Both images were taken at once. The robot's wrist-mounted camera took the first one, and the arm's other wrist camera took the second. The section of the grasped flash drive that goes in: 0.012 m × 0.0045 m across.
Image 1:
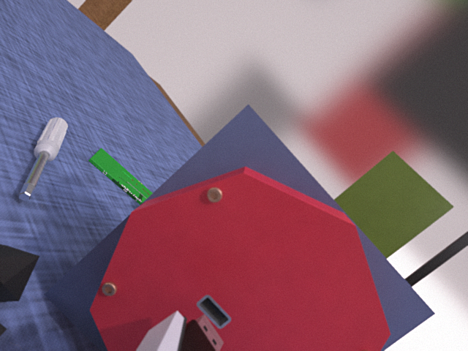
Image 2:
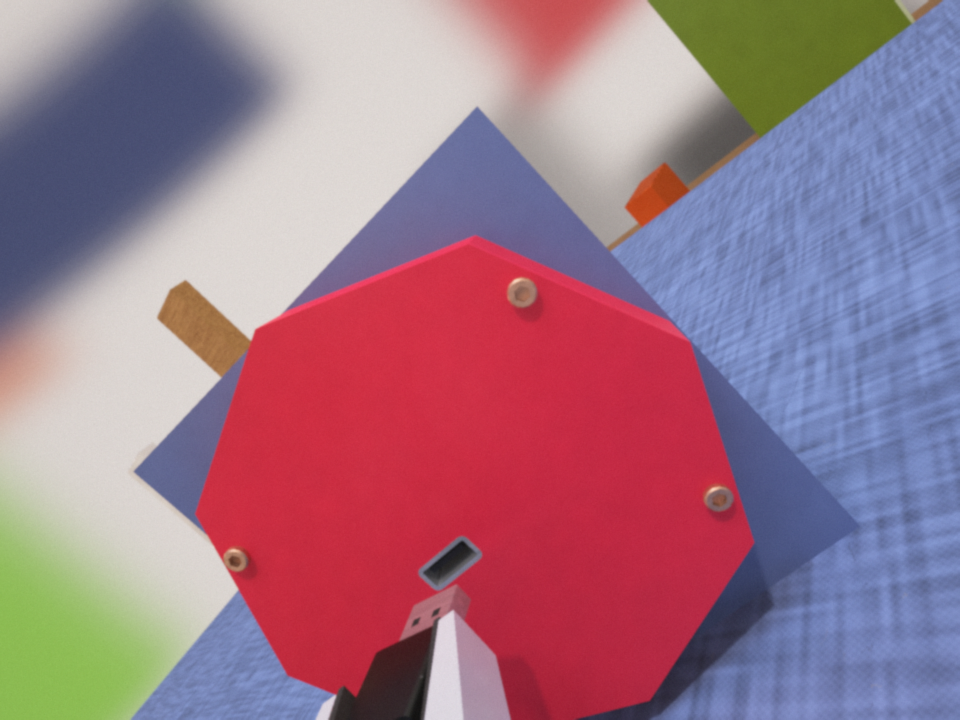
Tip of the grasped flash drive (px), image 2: (442, 602)
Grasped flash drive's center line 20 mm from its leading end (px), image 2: (408, 693)
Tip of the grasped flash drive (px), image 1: (209, 331)

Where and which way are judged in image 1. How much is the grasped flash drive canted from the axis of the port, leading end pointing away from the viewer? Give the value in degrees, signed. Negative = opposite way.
+7

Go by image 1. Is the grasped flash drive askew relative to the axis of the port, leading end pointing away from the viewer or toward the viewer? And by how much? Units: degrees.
Away, 7 degrees
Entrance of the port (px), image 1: (213, 311)

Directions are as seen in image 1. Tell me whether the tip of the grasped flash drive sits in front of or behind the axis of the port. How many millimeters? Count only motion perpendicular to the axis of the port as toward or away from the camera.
0.0 mm
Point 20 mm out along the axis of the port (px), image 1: (206, 344)

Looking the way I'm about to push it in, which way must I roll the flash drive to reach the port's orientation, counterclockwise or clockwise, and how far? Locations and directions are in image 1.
Counterclockwise, 5°.

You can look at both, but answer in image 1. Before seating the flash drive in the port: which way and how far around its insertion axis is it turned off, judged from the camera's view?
clockwise 5°

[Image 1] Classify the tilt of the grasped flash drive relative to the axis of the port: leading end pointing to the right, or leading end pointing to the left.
Right

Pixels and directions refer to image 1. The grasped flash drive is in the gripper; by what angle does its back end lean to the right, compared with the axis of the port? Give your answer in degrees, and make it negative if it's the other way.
-10
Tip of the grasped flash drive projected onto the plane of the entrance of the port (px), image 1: (213, 311)
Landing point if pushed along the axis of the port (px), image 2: (449, 563)
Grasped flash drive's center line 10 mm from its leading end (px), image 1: (201, 344)
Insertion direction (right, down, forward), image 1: [0.07, -0.16, 0.98]
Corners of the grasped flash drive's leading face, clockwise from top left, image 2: (413, 605), (457, 583), (472, 599), (428, 620)

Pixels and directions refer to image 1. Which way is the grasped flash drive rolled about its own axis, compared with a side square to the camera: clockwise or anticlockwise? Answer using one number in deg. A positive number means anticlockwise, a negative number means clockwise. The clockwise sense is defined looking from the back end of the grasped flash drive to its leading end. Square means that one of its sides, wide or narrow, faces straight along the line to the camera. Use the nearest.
-22
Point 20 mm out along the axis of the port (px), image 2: (436, 628)
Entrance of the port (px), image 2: (449, 563)
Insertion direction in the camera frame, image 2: [0.07, -0.28, 0.96]
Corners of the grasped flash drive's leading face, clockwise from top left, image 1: (195, 320), (204, 313), (224, 342), (214, 349)
